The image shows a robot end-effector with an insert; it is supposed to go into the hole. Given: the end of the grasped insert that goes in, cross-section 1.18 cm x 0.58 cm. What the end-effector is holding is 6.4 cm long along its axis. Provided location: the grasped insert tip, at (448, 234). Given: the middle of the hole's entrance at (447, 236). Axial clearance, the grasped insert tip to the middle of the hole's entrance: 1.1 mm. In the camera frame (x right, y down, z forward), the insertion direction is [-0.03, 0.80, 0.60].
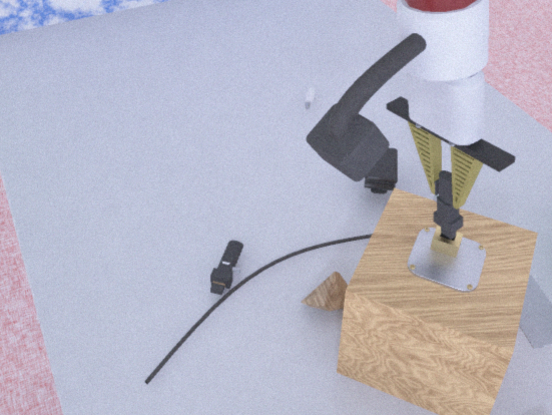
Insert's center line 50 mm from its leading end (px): (448, 189)
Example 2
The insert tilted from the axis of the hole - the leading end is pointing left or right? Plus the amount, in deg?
Right, 9.2°
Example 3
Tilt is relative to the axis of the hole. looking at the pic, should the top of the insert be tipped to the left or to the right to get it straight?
right
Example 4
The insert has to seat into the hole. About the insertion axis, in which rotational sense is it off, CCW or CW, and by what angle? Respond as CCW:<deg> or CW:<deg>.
CW:31.2
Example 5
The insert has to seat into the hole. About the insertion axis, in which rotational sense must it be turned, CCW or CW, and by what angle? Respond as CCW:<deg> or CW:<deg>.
CCW:31.2
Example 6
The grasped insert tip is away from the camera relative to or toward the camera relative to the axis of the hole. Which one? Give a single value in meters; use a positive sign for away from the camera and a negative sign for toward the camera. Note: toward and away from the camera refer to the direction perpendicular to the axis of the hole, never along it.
0.001
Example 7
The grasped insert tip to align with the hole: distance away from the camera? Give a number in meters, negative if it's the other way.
-0.001
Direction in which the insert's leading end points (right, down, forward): [0.13, 0.80, 0.58]
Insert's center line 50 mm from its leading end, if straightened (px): (458, 190)
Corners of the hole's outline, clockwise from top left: (441, 231), (456, 236), (454, 241), (439, 236)
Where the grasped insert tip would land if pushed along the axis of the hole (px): (448, 235)
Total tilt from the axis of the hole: 9.6°
